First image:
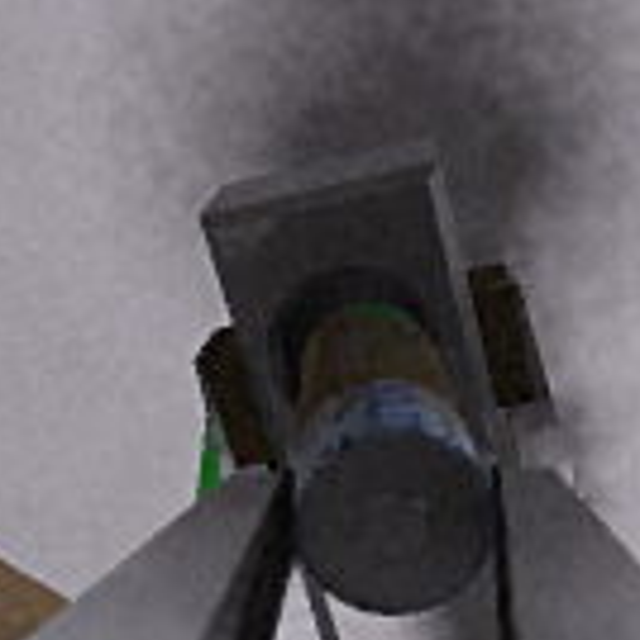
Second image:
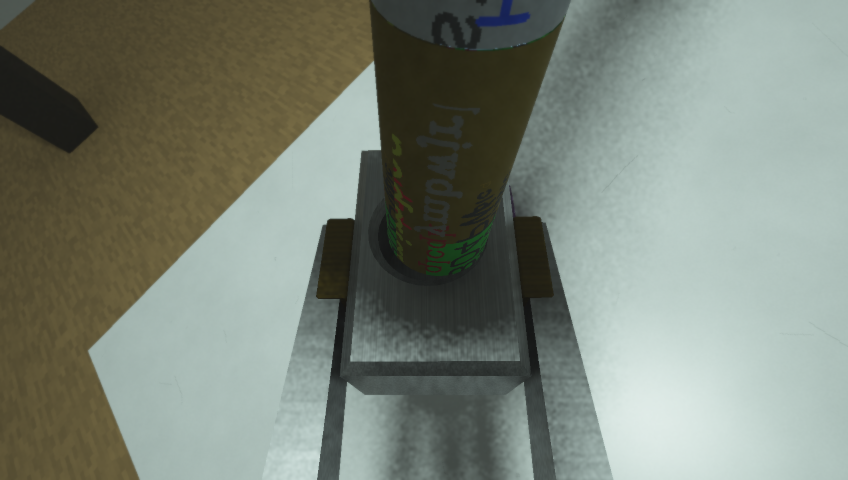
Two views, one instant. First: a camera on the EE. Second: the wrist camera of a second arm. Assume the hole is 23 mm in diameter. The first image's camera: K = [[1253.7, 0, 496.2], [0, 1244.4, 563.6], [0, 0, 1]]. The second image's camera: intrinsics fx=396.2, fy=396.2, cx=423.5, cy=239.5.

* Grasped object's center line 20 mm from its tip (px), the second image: [444, 171]
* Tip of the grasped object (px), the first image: [370, 370]
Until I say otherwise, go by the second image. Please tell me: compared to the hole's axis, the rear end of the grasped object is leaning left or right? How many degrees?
4° right
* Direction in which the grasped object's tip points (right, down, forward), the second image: [-0.04, 0.50, 0.86]
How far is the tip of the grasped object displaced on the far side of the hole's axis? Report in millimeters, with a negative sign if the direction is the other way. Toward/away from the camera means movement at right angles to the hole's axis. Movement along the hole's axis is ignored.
-2.4
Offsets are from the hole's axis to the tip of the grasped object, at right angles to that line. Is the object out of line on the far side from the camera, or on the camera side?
On the camera side, 2.4 mm.
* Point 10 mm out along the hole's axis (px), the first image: [352, 370]
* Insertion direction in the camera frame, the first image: [-0.08, -0.43, 0.90]
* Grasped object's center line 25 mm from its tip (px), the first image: [377, 411]
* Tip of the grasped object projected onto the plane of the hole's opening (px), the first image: [370, 364]
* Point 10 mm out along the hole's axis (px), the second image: [427, 205]
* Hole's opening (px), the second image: [428, 229]
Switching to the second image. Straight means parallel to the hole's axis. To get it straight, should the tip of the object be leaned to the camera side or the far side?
Lean it 2° to the far side.
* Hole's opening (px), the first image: [354, 352]
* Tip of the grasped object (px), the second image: [437, 232]
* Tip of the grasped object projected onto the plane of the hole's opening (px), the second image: [437, 239]
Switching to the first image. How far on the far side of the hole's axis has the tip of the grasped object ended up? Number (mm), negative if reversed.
1.7
